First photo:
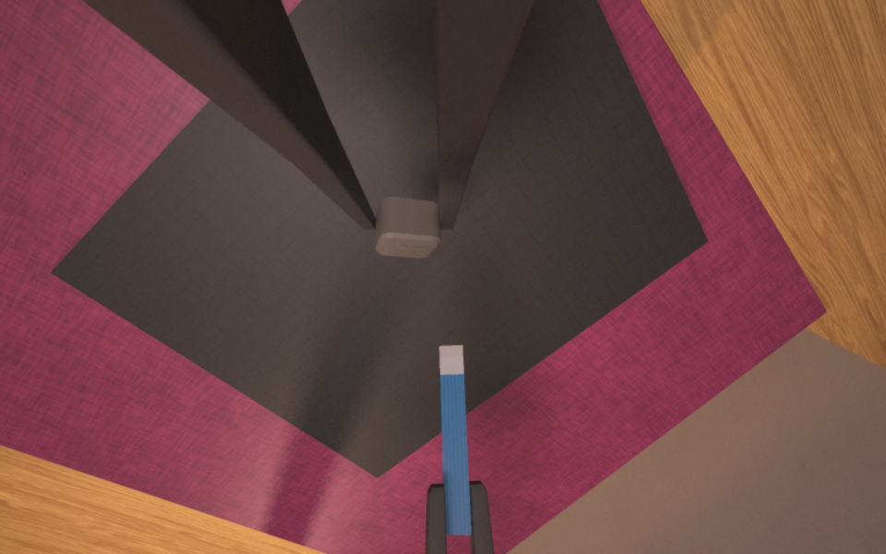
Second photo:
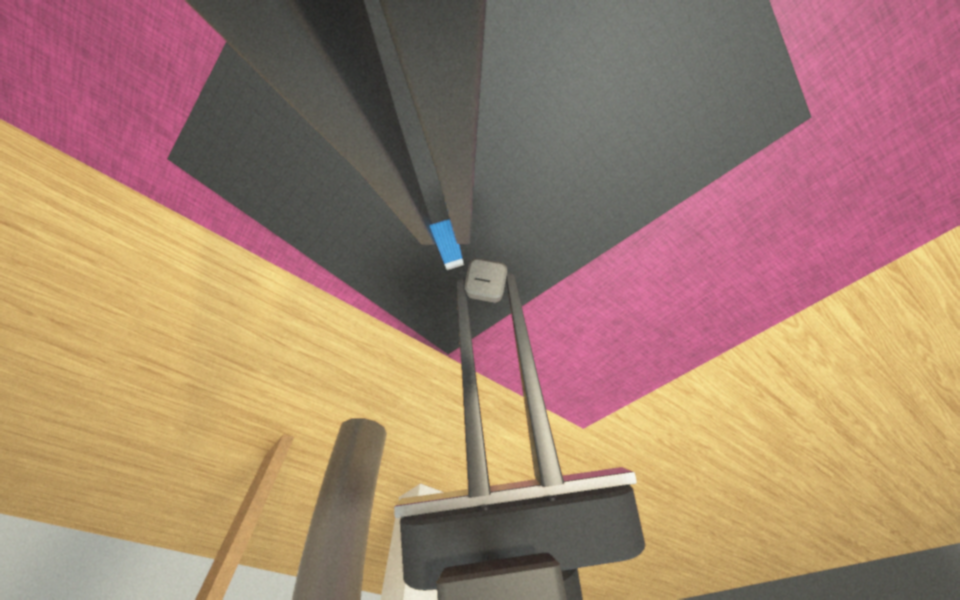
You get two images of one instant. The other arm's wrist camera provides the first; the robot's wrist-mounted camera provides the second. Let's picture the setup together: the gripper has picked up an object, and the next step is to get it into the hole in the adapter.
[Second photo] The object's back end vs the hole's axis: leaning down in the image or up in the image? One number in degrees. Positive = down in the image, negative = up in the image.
0

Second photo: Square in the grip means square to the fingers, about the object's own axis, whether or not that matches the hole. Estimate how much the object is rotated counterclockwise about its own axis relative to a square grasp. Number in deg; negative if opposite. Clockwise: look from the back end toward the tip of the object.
+17

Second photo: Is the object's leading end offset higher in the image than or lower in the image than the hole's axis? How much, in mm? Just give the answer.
Lower, 2 mm

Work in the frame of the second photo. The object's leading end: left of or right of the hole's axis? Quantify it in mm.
Left, 13 mm

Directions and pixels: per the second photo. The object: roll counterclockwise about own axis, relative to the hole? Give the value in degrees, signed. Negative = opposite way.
+29

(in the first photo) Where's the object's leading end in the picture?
(451, 345)

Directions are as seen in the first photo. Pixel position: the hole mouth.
(413, 247)

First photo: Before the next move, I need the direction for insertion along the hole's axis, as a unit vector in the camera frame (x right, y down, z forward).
[-0.03, -0.96, 0.28]

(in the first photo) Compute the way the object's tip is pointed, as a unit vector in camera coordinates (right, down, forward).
[-0.03, -0.96, 0.28]

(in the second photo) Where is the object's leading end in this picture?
(455, 266)

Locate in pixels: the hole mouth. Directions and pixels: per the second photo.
(482, 279)

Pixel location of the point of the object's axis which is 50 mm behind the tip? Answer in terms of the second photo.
(444, 230)

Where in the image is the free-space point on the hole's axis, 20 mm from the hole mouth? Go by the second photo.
(482, 271)

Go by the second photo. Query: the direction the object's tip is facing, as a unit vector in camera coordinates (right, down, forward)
[0.01, 0.18, 0.98]

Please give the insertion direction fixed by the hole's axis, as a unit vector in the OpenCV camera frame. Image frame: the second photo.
[0.01, 0.18, 0.98]

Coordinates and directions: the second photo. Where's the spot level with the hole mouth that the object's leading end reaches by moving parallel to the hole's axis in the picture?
(460, 283)

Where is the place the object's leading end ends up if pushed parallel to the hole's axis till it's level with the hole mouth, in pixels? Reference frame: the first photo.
(447, 246)

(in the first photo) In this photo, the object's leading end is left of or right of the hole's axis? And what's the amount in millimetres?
Right, 13 mm

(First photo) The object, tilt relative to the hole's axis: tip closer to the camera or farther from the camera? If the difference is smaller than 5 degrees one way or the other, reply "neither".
neither
